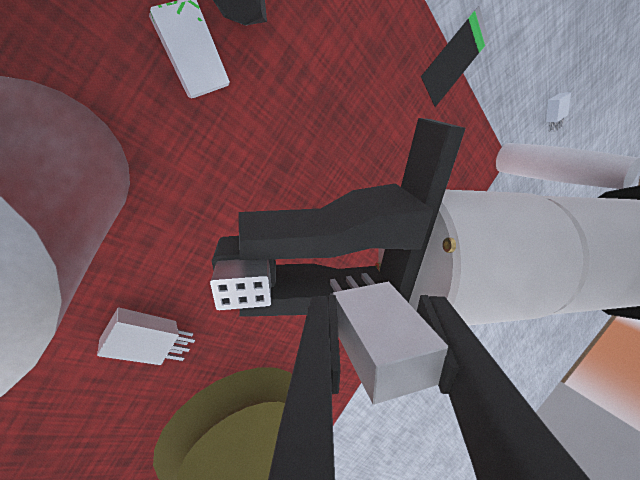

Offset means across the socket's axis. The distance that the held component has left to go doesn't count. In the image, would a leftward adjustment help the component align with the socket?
Yes

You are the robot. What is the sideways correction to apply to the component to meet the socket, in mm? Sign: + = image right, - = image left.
-32.0 mm

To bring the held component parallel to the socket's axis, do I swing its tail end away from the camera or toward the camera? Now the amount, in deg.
away, 4 degrees

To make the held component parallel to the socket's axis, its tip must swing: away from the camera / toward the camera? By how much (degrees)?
toward, 4 degrees

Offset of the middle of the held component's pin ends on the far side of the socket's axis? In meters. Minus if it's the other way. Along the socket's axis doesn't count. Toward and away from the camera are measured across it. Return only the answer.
-0.0001

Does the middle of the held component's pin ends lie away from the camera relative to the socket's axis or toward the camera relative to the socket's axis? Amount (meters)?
toward, 0.0001 m

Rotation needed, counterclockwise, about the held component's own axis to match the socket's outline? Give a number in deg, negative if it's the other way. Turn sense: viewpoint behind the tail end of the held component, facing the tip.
0

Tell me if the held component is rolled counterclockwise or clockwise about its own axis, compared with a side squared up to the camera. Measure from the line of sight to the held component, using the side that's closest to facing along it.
clockwise

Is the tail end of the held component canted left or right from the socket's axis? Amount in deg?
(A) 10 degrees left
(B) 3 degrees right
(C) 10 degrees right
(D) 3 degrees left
C

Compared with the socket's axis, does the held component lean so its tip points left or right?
left

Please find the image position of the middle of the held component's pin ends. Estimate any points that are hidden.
(348, 285)

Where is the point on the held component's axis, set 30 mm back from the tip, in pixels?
(399, 359)

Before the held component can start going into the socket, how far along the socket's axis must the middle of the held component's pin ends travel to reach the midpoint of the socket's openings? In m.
0.0014 m

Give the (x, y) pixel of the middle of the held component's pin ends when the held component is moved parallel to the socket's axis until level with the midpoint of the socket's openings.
(347, 282)
